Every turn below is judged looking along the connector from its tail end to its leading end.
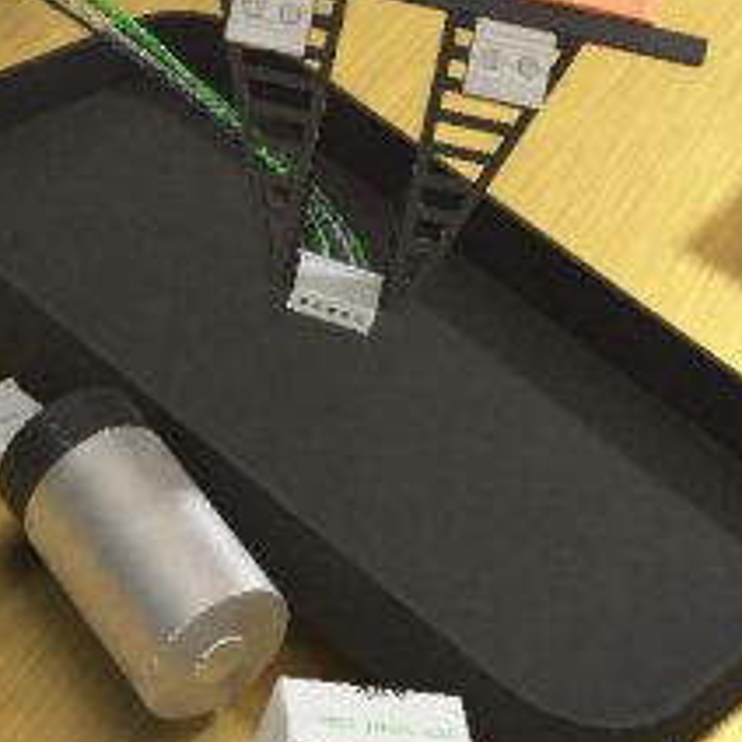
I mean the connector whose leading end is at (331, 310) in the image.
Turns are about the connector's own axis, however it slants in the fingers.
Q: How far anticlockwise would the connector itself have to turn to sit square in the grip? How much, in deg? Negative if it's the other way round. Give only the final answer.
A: -6
